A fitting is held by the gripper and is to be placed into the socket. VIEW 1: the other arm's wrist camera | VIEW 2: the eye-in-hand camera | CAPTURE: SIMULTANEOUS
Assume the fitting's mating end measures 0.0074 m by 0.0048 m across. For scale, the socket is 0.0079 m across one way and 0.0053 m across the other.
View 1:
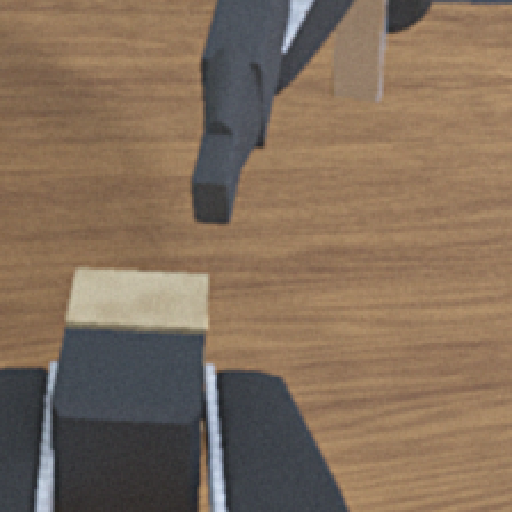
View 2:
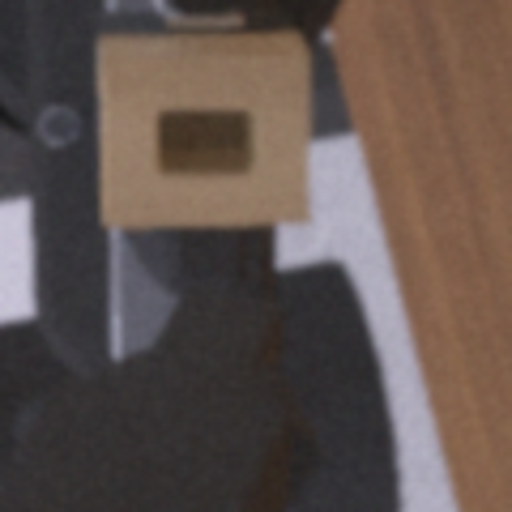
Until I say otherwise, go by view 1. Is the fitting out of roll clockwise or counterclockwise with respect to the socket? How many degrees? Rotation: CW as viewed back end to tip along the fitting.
4 degrees clockwise
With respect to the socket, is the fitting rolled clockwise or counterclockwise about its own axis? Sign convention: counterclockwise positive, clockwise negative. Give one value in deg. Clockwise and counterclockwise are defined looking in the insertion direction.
-4
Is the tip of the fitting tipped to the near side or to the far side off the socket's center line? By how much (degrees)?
16 degrees to the far side
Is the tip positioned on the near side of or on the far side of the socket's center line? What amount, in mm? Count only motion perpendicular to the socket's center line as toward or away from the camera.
1 mm to the near side
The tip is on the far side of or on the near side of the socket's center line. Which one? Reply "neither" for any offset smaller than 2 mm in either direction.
neither
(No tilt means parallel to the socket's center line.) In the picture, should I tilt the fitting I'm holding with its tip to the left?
No
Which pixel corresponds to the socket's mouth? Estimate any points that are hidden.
(141, 338)
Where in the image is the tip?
(210, 203)
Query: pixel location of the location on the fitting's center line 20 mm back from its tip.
(233, 103)
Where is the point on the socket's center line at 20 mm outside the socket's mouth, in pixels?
(151, 243)
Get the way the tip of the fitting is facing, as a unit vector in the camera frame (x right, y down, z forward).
[-0.21, 0.57, -0.79]
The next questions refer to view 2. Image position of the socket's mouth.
(207, 141)
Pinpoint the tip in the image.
(230, 326)
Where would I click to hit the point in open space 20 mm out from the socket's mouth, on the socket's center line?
(224, 198)
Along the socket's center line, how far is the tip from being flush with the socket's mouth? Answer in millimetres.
30 mm
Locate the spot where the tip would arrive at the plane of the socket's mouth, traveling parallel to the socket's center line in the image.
(204, 223)
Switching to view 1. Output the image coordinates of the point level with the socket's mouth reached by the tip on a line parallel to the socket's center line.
(204, 339)
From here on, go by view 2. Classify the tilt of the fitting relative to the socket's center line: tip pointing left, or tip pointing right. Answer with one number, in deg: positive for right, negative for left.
15
